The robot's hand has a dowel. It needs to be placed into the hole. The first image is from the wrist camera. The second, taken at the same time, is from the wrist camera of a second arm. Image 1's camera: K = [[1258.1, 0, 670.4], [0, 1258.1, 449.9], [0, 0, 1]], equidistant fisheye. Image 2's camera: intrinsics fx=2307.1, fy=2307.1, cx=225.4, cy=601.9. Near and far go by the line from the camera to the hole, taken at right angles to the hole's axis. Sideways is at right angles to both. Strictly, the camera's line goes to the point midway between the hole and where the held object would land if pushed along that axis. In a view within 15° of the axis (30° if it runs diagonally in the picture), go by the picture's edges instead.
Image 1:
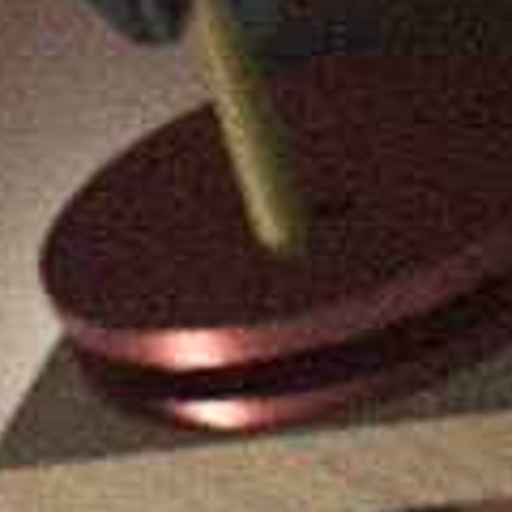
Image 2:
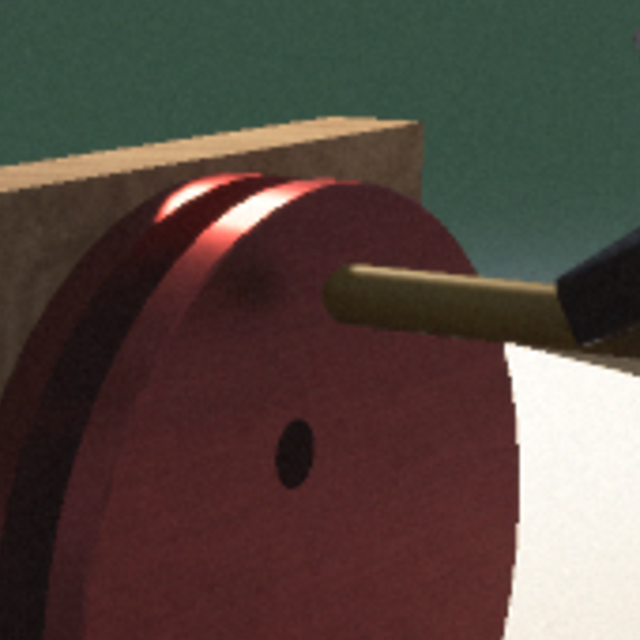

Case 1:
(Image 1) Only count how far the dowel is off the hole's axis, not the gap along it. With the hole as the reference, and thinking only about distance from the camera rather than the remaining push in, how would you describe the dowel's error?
Closer to the camera than the target
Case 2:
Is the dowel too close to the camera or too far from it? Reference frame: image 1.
Too close
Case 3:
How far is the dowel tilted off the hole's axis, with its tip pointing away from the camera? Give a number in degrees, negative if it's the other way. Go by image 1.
0.0
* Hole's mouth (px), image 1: (334, 206)
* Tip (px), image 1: (291, 254)
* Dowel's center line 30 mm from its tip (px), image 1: (229, 56)
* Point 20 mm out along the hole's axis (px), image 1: (299, 88)
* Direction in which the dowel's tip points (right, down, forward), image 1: [0.12, 0.76, 0.64]
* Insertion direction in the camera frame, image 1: [0.12, 0.76, 0.64]
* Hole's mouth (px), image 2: (295, 454)
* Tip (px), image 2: (327, 292)
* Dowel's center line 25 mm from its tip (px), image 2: (521, 313)
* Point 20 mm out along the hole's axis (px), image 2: (443, 477)
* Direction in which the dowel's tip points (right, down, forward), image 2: [-0.82, -0.17, 0.55]
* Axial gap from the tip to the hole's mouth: 3 mm
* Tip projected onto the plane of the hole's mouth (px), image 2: (301, 289)
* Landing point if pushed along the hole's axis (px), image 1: (298, 275)
